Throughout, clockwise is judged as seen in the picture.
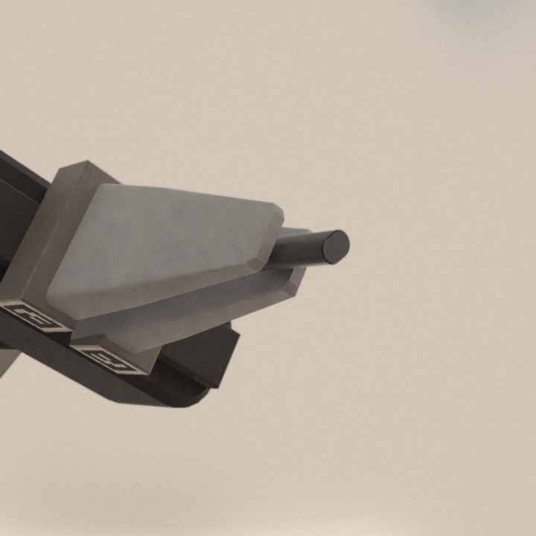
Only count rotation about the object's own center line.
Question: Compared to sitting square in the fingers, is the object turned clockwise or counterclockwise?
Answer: Clockwise
